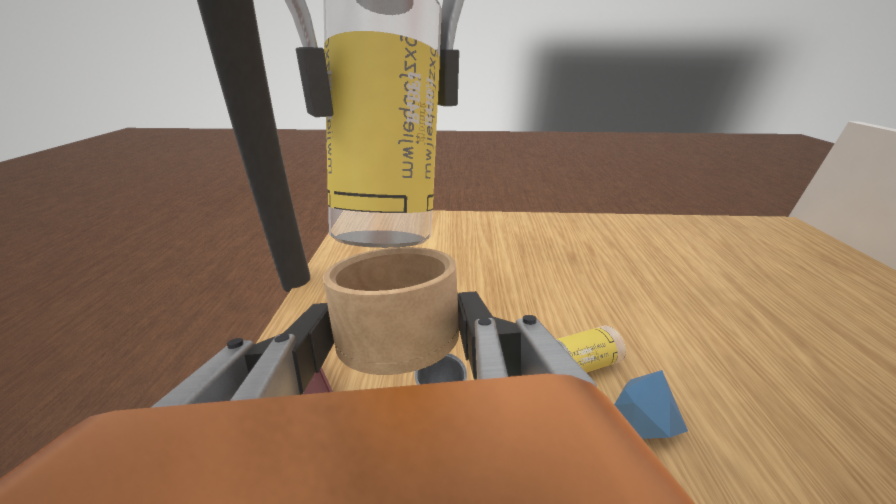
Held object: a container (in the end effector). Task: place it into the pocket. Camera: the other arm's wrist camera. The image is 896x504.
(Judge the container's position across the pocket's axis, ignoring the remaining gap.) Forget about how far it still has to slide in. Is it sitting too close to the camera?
No

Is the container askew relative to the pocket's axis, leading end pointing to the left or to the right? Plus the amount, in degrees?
7° left

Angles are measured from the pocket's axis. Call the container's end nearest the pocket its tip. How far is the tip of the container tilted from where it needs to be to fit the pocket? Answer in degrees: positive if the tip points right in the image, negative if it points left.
-7°

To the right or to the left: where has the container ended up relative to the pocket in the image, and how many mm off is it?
To the left, 3 mm

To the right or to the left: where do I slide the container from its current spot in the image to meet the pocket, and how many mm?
To the right, 3 mm

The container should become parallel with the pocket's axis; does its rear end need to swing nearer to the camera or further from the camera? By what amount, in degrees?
3° nearer

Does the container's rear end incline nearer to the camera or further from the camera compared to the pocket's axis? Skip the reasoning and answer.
further
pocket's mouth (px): [390, 266]
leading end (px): [381, 237]
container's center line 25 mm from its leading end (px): [382, 177]
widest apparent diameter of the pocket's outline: 111 px
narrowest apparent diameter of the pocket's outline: 37 px
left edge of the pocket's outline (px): [335, 272]
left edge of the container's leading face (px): [334, 237]
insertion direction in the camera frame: [0.06, 0.95, 0.31]
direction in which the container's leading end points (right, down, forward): [-0.05, 0.97, 0.23]
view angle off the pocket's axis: 71°
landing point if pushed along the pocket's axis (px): [384, 261]
